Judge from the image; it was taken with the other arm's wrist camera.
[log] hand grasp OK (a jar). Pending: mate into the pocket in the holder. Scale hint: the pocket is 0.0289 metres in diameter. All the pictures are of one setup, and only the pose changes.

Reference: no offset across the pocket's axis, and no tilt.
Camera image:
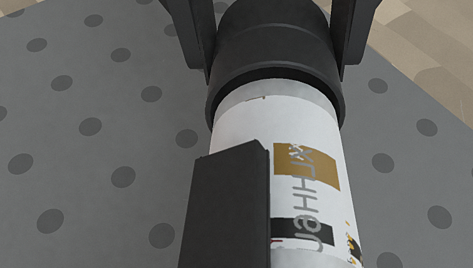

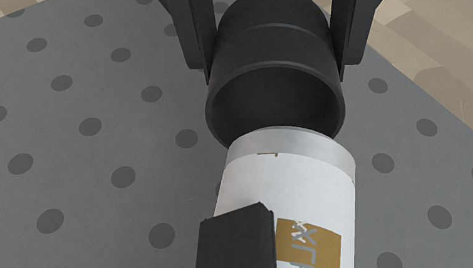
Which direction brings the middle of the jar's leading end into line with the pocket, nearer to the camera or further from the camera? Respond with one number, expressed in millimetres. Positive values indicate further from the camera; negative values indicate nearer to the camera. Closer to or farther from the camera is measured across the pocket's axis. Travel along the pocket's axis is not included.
-3
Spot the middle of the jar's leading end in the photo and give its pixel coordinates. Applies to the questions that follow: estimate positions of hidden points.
(291, 154)
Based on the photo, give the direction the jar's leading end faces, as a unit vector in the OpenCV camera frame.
[0.15, -0.82, 0.56]

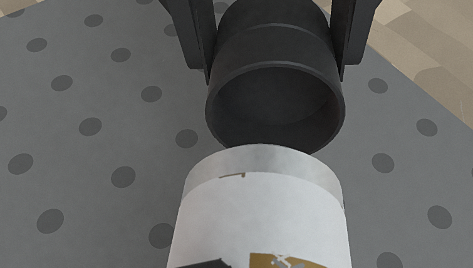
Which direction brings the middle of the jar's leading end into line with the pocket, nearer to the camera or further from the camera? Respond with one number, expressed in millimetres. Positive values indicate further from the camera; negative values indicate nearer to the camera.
5
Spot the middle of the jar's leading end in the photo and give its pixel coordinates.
(263, 186)
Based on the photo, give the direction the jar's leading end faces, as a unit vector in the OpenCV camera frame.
[0.04, -0.70, 0.72]

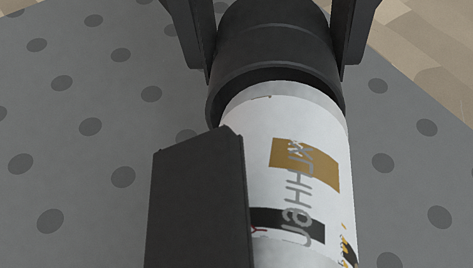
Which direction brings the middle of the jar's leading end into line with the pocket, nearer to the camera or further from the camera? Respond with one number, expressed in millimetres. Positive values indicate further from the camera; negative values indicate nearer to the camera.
1
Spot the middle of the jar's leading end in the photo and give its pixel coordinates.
(283, 127)
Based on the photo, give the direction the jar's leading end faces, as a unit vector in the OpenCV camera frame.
[0.12, -0.60, 0.79]

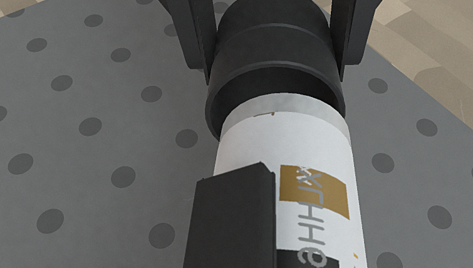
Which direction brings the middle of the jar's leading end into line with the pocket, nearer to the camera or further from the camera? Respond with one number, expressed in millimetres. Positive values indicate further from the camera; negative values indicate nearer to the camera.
0
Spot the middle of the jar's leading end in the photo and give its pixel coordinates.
(284, 133)
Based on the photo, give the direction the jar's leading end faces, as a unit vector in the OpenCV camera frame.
[0.06, -0.70, 0.71]

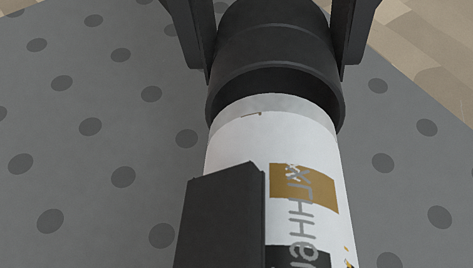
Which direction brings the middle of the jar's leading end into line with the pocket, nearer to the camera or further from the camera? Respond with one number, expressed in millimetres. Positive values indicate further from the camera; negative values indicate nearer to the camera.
0
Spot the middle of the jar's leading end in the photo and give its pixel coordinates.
(272, 133)
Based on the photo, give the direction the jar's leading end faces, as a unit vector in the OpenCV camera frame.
[0.01, -0.69, 0.72]
